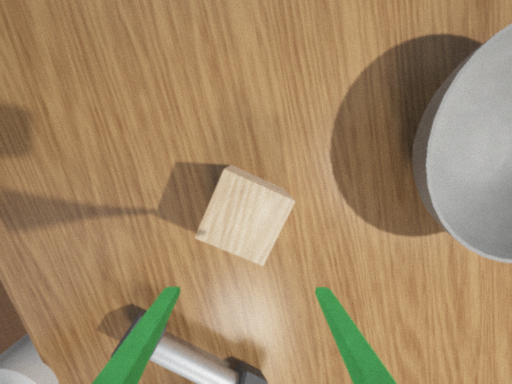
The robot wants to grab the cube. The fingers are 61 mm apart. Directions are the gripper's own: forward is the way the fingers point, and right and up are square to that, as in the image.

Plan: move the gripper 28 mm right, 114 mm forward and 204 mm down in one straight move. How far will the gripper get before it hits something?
About 213 mm

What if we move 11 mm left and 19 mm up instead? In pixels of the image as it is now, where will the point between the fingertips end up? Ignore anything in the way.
[224, 251]

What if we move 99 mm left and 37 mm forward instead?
[87, 250]

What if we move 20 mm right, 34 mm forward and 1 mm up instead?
[281, 253]
